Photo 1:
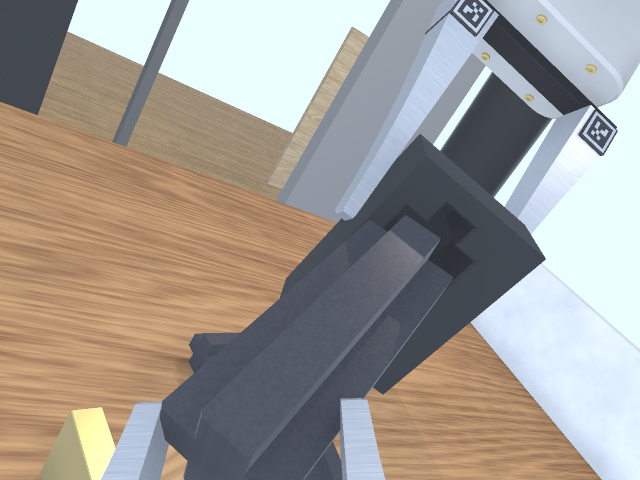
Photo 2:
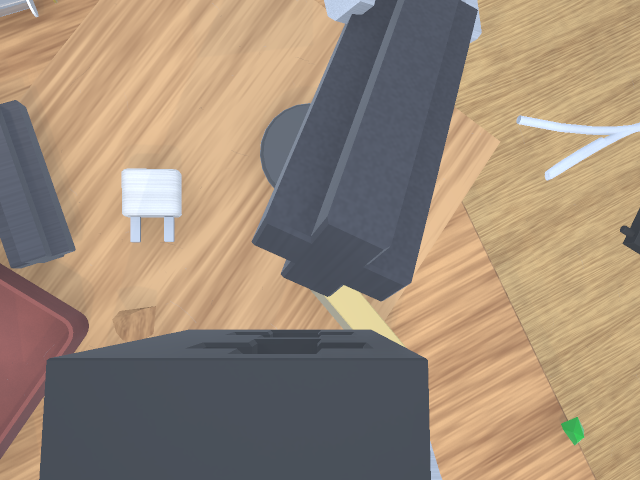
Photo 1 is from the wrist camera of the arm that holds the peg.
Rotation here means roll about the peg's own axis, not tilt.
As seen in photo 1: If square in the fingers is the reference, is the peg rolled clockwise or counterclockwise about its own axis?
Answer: Clockwise
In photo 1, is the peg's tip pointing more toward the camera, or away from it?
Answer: Away
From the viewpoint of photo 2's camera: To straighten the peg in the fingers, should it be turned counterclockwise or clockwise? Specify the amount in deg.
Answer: Clockwise, 20 deg
